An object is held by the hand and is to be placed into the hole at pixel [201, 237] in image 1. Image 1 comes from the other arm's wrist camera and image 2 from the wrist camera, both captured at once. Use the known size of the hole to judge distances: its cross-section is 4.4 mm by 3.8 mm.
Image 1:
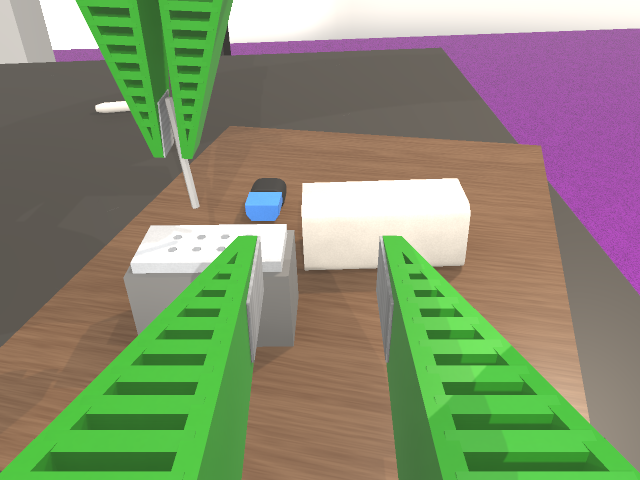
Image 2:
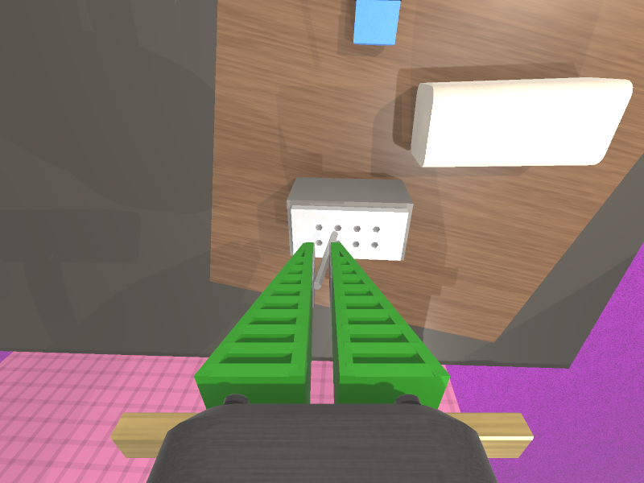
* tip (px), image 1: (195, 207)
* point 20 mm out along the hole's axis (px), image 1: (194, 197)
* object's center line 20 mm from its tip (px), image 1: (185, 164)
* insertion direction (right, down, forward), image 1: [0.03, 0.85, 0.53]
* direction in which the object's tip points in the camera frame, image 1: [0.14, 0.88, 0.45]
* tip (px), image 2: (334, 233)
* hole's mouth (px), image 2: (337, 228)
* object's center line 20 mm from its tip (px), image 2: (328, 251)
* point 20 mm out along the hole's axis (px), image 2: (336, 246)
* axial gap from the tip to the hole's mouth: 13.2 mm
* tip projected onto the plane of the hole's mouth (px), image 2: (335, 222)
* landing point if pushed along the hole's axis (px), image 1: (200, 232)
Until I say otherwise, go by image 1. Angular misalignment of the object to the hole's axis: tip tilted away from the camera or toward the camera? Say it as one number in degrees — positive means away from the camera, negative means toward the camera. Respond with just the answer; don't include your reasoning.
-6
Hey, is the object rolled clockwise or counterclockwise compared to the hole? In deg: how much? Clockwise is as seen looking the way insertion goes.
Can't tell exactly from this view: somewhere between 8° clockwise and 34° counterclockwise. A closer look or another angle would help.
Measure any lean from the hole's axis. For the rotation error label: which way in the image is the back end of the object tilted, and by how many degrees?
Left, 5°
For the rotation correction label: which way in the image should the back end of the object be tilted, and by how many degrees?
Right, 5°
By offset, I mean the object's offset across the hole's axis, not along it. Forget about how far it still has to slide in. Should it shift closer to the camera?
Yes
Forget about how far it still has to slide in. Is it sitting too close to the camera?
No
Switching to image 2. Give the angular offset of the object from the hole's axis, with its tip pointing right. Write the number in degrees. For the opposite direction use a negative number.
6
